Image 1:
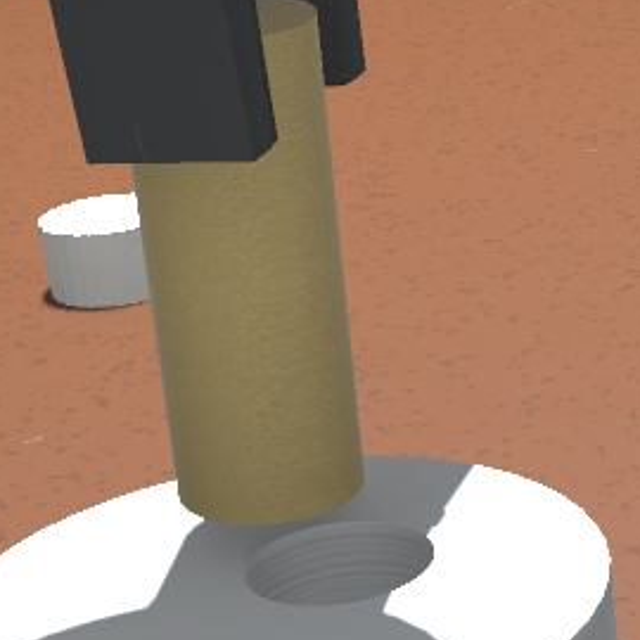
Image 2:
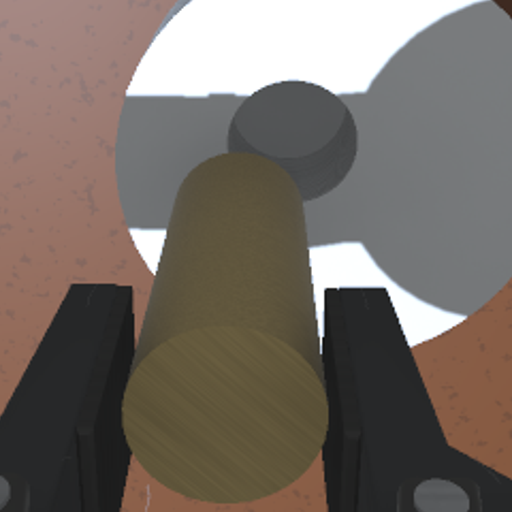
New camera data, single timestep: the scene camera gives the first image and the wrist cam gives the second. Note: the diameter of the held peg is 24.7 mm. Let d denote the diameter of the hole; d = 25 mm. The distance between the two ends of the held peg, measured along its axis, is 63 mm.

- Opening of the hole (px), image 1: (339, 561)
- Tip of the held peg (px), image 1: (272, 485)
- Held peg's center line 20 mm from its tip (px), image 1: (255, 346)
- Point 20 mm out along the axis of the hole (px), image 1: (317, 421)
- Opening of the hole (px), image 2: (292, 143)
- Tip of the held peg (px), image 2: (238, 213)
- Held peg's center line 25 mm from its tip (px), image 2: (234, 273)
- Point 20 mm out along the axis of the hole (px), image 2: (296, 183)
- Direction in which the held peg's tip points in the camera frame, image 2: [0.01, -0.29, 0.96]
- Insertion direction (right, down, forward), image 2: [0.01, -0.33, 0.94]
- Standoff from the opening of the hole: 6.1 mm
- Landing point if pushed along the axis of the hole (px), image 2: (239, 200)
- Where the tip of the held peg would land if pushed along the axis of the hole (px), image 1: (279, 526)
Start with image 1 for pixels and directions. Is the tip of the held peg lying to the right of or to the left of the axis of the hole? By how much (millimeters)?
Left, 7.1 mm
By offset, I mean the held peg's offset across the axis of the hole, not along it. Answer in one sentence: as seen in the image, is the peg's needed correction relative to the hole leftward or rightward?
Its needed correction is rightward.
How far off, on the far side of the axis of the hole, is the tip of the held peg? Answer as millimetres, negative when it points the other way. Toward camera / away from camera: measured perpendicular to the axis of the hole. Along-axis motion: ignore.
14.1
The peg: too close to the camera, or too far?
Too far
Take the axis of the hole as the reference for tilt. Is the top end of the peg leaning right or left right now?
Right
